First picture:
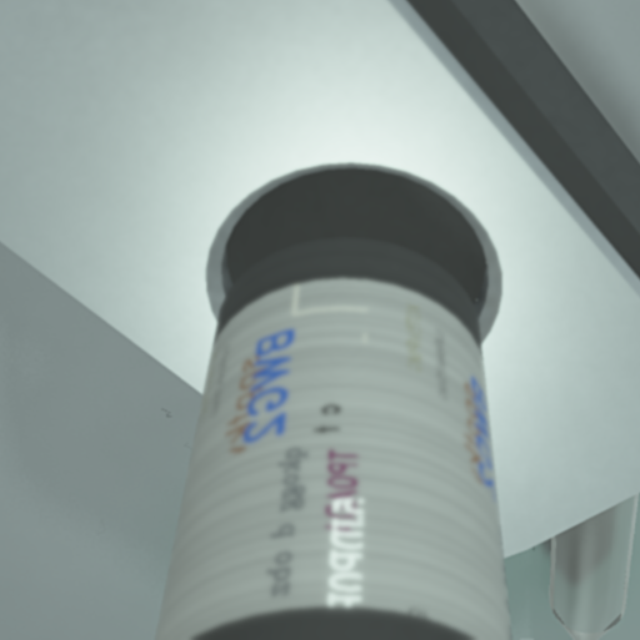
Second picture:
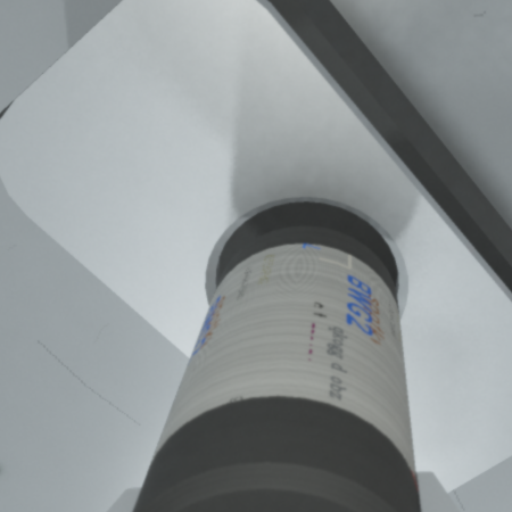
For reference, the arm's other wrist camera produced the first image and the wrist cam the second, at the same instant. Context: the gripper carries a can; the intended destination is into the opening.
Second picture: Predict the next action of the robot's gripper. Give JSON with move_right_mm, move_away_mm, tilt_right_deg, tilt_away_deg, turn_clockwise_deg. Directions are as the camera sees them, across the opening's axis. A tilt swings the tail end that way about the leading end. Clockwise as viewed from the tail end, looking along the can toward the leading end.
{"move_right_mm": -0.4, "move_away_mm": 1.3, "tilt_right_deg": 1, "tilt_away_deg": 3, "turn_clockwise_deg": 0}
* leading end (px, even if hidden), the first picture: x=350, y=332
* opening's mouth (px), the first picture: x=355, y=291
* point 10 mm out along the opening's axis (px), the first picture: x=352, y=333
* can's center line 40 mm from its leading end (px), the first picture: x=340, y=566
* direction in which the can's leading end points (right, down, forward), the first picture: [-0.05, -0.66, 0.75]
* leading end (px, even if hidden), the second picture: x=307, y=304
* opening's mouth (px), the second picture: x=307, y=289
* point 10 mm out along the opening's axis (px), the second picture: x=305, y=314
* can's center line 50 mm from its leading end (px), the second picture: x=286, y=473
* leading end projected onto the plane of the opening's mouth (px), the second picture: x=309, y=284
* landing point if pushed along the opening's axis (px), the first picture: x=352, y=298
